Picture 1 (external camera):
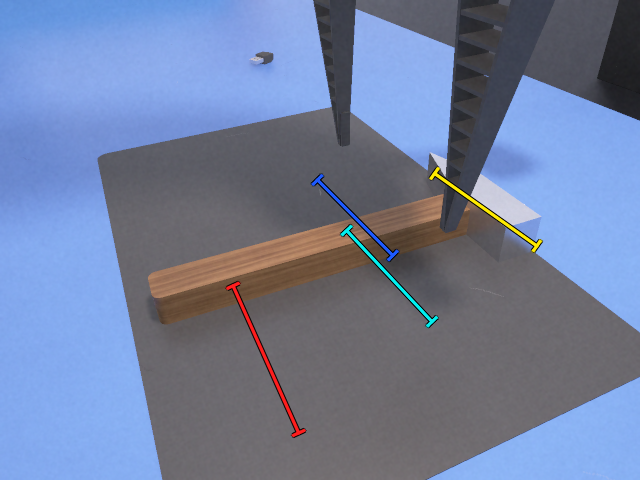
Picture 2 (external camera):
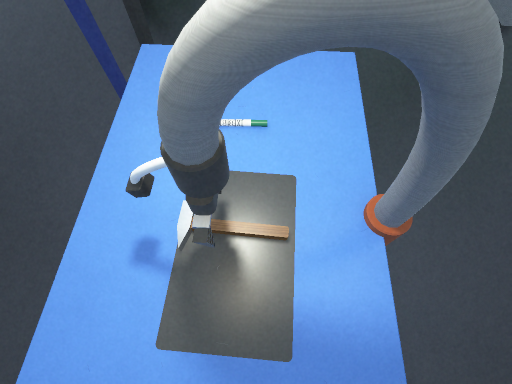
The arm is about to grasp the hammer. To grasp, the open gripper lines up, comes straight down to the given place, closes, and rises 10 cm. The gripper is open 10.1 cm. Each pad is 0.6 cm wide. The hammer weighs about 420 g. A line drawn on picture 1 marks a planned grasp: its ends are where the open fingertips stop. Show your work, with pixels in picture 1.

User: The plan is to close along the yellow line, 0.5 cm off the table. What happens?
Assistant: Open fingertips: (434, 173) and (536, 245)
Way in: clear.
The fingers overlap it by 2.0 cm from their tips.
They meet a corner or a slope.
That's too steep for friction to hold.
Answer: It slips out as the fingers close.
